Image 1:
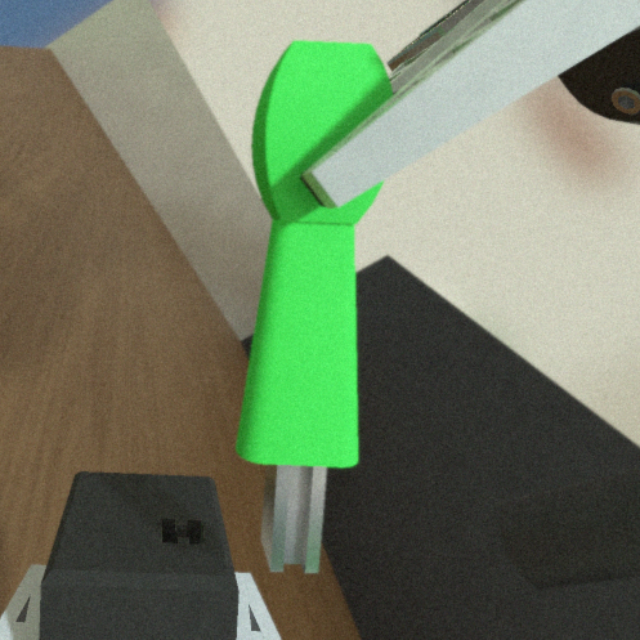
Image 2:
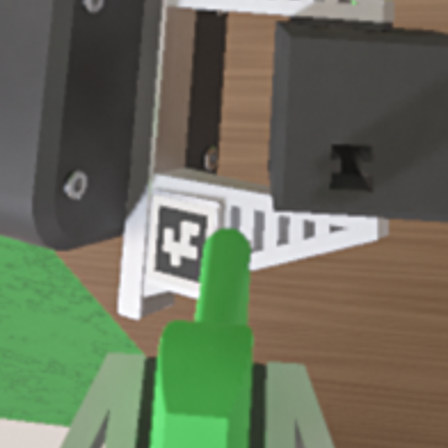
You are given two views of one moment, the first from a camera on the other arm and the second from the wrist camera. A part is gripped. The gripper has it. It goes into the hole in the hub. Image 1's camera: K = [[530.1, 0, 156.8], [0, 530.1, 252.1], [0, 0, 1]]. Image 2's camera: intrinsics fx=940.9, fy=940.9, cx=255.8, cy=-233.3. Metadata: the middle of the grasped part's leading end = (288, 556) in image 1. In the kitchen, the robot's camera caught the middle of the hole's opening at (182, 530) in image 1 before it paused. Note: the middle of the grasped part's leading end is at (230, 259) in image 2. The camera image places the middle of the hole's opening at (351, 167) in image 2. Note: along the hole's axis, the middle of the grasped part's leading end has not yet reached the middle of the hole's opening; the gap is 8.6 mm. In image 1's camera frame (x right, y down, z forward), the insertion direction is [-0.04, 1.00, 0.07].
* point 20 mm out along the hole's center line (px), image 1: (188, 416)
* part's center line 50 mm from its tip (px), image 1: (315, 181)
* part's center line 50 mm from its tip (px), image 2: (206, 397)
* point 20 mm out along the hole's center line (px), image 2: (366, 193)
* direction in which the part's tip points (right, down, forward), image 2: [0.02, 0.23, 0.97]
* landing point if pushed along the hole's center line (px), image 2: (231, 245)
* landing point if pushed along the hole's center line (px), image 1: (284, 617)

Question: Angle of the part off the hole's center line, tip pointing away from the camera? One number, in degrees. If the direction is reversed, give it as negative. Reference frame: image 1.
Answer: 2

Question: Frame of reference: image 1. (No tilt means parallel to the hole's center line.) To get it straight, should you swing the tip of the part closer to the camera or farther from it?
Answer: closer

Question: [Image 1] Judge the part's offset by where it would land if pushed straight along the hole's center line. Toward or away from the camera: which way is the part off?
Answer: Toward the camera

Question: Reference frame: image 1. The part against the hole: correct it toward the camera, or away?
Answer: away

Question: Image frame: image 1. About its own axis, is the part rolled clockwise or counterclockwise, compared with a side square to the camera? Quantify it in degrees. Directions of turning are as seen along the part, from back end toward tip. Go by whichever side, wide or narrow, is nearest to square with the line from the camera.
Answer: counterclockwise, 16°

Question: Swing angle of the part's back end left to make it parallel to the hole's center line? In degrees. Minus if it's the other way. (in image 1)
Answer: 0

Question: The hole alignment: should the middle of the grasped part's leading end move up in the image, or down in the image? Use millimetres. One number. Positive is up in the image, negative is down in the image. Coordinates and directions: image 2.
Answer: 11.7

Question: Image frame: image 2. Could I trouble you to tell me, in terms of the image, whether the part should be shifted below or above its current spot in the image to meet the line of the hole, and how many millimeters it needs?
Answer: Above, 11.7 mm
